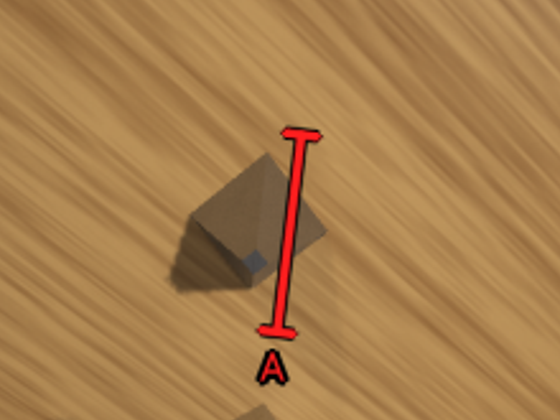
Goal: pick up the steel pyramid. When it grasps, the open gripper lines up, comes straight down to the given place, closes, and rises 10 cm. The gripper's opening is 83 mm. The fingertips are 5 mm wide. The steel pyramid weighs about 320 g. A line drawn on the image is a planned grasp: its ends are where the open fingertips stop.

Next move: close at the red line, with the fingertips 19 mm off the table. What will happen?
It slips out as the fingers close.
